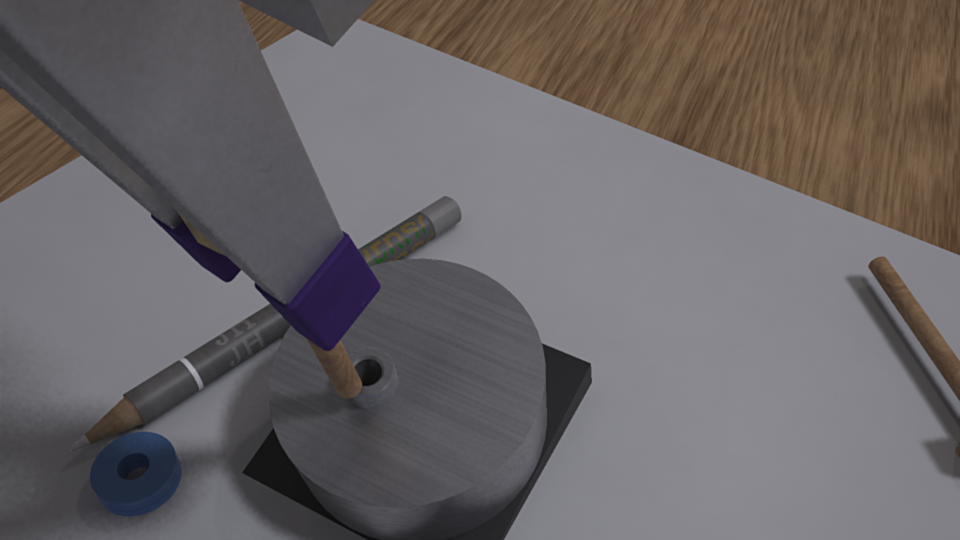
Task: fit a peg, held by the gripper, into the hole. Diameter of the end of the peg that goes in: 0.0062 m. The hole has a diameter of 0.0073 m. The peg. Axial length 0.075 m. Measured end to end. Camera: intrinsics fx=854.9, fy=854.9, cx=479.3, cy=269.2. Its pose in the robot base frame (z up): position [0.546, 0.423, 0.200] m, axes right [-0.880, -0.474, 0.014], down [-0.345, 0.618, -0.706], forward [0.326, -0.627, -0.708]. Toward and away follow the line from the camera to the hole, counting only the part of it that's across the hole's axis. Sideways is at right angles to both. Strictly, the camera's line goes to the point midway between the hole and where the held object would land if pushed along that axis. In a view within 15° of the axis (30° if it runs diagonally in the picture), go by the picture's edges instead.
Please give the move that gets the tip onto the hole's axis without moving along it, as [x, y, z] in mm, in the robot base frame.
[-0.8, -5.8, 1.1]
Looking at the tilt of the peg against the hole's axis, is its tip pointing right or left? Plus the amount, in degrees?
2° right
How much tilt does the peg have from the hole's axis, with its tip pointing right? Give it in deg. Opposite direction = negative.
2
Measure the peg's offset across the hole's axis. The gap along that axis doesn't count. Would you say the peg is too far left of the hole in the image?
Yes
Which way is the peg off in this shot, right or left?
It's off to the left.
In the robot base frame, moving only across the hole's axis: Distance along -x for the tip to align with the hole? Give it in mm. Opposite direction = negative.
1
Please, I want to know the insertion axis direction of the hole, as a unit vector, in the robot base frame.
[0.00, -0.20, -0.98]
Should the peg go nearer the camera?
No
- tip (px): (349, 386)
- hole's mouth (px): (366, 371)
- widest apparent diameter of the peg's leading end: 27 px
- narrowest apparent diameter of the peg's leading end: 23 px
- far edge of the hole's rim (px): (361, 359)
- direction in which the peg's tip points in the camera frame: [0.10, 0.54, 0.83]
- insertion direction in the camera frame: [0.08, 0.57, 0.82]
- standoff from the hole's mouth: 2 mm
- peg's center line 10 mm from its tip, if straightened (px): (340, 366)
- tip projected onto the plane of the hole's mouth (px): (350, 389)
